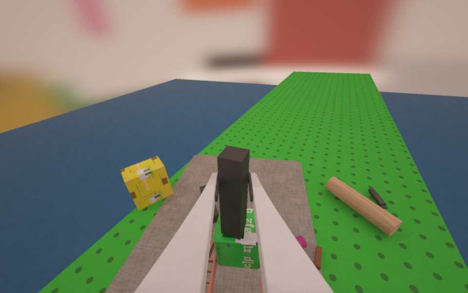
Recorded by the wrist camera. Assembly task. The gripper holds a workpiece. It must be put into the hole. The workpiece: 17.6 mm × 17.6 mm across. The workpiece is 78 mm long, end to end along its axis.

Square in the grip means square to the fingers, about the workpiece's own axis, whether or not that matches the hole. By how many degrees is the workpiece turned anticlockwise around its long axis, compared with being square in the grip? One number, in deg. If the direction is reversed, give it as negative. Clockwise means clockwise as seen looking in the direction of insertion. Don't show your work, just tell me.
-21
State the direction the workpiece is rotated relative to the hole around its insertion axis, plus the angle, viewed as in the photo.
clockwise, 13°
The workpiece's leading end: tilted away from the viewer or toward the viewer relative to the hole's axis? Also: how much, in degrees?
away, 1°
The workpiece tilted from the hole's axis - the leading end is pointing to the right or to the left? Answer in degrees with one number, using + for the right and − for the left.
-3
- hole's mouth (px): [234, 228]
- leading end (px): [234, 228]
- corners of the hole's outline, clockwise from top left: [225, 219], [245, 220], [243, 238], [222, 236]
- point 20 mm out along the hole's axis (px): [233, 212]
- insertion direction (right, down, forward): [0.05, 0.88, 0.47]
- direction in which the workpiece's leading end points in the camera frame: [0.00, 0.88, 0.48]
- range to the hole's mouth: 17.9 cm
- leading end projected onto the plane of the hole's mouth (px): [234, 228]
